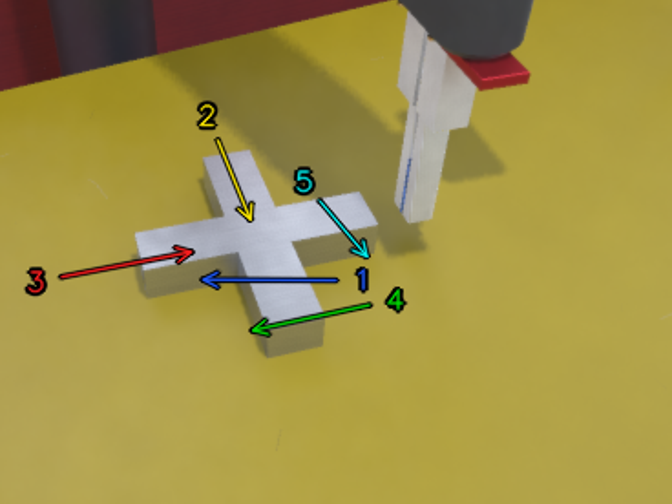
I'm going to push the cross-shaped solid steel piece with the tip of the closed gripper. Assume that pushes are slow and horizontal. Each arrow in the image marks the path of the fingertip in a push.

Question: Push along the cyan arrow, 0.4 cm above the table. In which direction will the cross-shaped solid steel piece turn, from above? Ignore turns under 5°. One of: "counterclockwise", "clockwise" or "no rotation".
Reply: clockwise
